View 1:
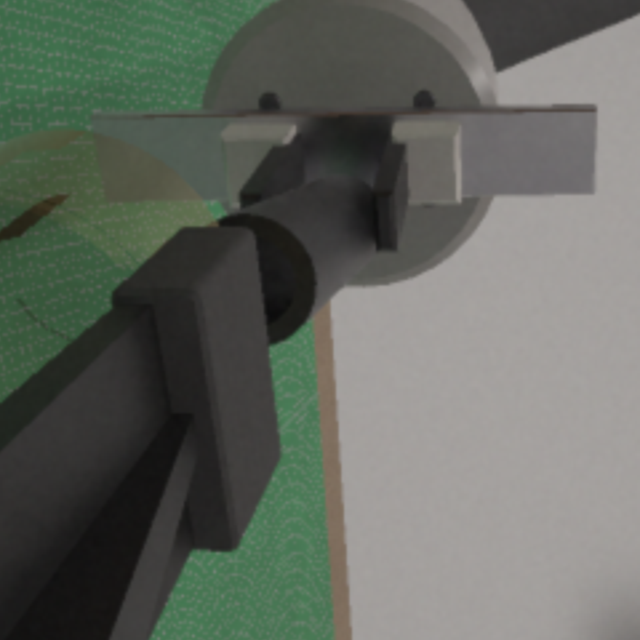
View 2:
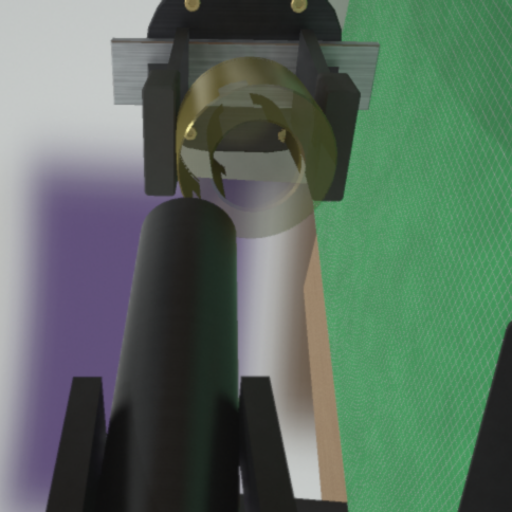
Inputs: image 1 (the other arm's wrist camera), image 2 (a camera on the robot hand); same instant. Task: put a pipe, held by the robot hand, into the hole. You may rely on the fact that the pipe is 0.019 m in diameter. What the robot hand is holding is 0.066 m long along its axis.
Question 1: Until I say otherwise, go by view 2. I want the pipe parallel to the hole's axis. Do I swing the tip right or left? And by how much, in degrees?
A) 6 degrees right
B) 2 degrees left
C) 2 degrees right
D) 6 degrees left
D

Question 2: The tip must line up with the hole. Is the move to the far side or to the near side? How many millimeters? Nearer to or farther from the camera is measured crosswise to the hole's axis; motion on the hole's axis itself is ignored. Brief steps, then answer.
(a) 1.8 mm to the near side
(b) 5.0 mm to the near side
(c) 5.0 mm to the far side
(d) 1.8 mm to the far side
View 2: tip at [188, 237], hole at [256, 167]
View 1: tip at [248, 282], hole at [90, 269]
Let g be the gap along the axis, d the offset away from view 2's camera, and s the offset to the right in view 2
s ≈ -16.2 mm
In view 2 it looks 8.3 mm out along the axis: 0.38 g + 0.91 d + 0.15 s = 8.3
In view 1 it looks 12.6 mm out along the axis: 0.48 g - 0.71 d - 0.52 s = 12.6
Solving: g = 16.2 mm, d = 5.0 mm
=> b

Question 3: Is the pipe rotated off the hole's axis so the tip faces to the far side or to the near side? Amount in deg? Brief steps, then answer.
Tip at [188, 237]
50 mm back along its center line: [171, 456]
If it were straight, that would be at [197, 413]
The difference has a component of 44.9 px to the far side
At about 5.33 px/mm, that's 44.9 / 5.33 = 8.4 mm
Its back end leans asin(8.4 / 50) = 10° that way, so its tip points to the near side
=> 10 degrees to the near side

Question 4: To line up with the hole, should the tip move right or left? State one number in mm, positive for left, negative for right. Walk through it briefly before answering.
Tip at [188, 237], hole at [256, 167]
Gap along the axis ≈ 16.3 mm
Pushed straight in, it lands at [186, 203]
Its miss has a component of 75.1 px left
Scale that way ≈ 4.65 px/mm
Offset = 75.1 / 4.65 = 16.2 mm
=> -16.2
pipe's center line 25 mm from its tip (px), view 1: [292, 253]
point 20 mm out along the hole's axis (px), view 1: [139, 218]
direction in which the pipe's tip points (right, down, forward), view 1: [-0.04, 0.27, -0.96]
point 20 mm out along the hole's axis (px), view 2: [269, 207]
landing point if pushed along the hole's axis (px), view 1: [222, 329]

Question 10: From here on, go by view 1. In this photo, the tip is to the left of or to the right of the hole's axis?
right

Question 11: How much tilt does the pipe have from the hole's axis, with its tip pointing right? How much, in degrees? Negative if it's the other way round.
-4

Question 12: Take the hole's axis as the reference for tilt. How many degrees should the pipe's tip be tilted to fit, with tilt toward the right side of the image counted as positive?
4°
